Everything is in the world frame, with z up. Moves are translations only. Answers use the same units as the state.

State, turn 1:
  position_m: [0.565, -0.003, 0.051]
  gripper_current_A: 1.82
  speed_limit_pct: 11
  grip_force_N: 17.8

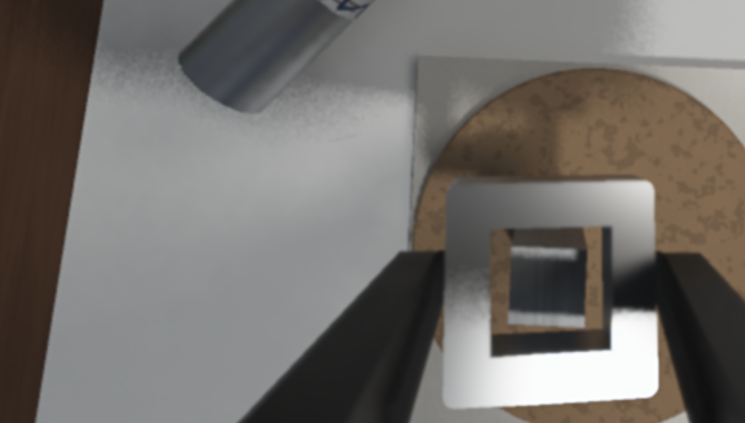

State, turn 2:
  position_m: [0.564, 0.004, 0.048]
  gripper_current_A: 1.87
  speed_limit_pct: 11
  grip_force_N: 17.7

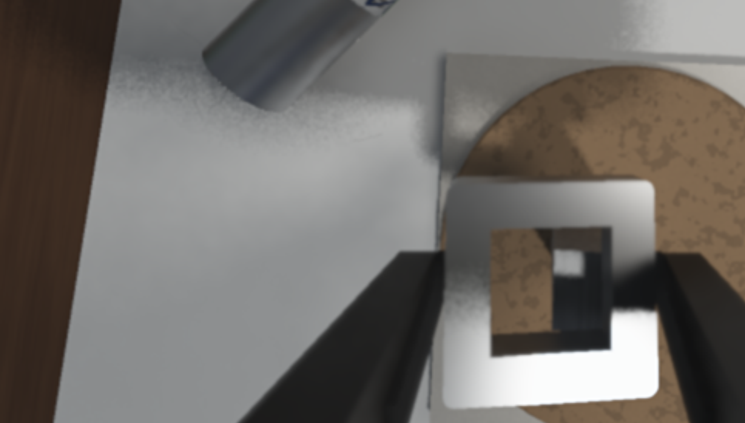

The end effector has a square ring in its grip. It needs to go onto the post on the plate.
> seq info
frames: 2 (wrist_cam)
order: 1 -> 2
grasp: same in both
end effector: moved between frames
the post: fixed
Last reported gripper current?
1.87 A
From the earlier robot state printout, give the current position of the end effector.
[0.564, 0.004, 0.048]
